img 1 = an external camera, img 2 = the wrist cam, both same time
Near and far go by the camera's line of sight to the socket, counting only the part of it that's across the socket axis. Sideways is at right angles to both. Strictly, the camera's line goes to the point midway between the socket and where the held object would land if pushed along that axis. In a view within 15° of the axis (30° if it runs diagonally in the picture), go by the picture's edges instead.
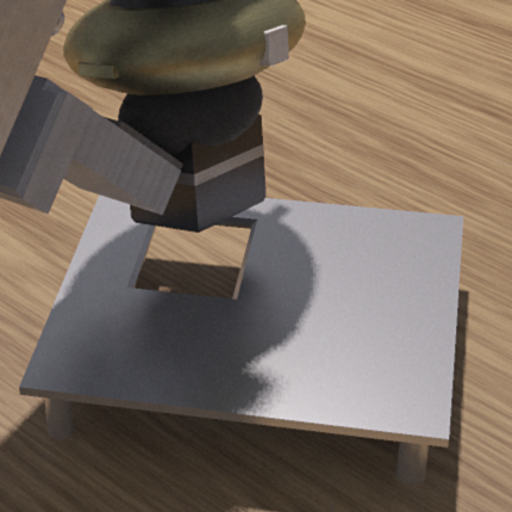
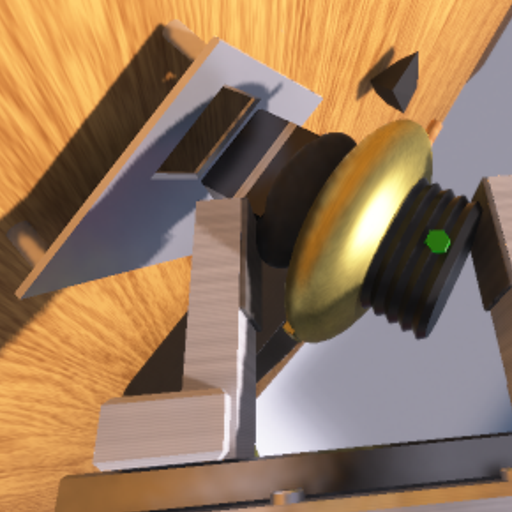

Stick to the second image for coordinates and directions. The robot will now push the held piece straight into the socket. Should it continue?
Not yet. Swing the held piece's back end 13° down in the image and 11° farther from the camera, pivoting on its tip. Turn it 26° counterclockwise, as seen from its back end. Then slide it straight in.
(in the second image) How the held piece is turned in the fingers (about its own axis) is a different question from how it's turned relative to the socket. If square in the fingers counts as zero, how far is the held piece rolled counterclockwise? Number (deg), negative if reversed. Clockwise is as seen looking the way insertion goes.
11
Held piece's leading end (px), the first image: (199, 212)
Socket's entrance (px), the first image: (194, 252)
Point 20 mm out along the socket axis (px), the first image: (193, 166)
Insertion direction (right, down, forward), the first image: [0.03, 0.80, 0.60]
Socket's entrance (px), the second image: (210, 135)
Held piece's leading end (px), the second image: (239, 160)
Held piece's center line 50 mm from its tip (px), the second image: (429, 258)
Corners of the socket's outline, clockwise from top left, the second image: (223, 88), (257, 101), (198, 176), (155, 175)
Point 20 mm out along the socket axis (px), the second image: (267, 189)
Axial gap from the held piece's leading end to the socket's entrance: 9.7 mm
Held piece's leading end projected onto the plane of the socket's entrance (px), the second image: (212, 135)
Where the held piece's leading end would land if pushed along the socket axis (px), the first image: (199, 252)
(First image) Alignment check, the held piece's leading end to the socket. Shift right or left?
Left
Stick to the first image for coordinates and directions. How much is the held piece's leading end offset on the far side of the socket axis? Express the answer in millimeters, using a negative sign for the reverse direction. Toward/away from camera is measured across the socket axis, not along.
0.0
